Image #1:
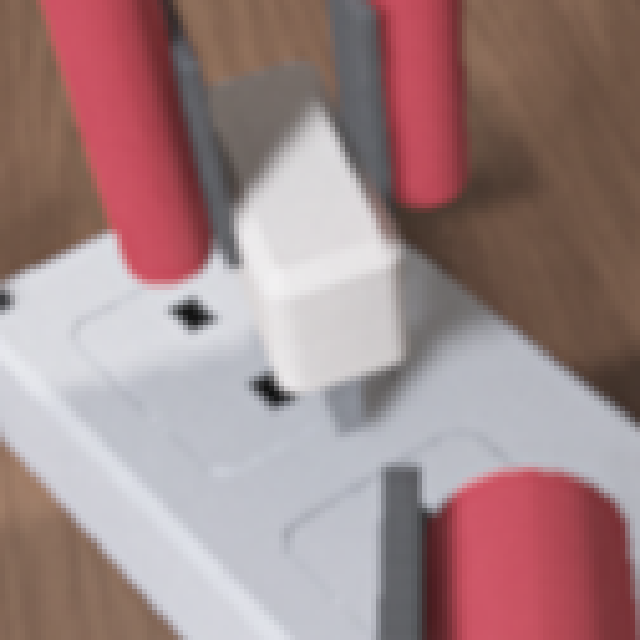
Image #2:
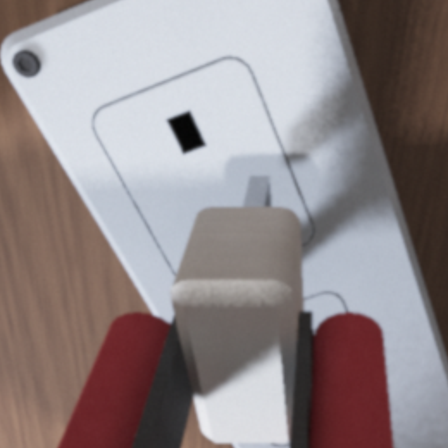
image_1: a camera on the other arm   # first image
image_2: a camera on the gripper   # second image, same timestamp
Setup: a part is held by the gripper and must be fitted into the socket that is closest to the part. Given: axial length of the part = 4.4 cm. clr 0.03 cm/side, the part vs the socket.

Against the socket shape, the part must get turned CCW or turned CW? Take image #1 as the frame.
CCW
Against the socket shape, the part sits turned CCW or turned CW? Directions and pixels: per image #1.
CW
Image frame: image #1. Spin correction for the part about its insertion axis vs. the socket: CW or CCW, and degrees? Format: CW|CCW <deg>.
CCW 19
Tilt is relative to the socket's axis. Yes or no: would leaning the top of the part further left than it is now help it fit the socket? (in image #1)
no
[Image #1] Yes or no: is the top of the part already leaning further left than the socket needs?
yes
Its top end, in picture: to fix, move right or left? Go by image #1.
right
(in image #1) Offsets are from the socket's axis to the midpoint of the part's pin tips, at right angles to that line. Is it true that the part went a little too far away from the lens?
No
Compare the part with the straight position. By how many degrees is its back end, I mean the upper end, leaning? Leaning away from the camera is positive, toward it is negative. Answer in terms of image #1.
-11°
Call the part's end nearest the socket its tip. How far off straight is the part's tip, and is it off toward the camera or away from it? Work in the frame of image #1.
11°, away from the camera
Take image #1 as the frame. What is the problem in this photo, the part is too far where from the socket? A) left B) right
B
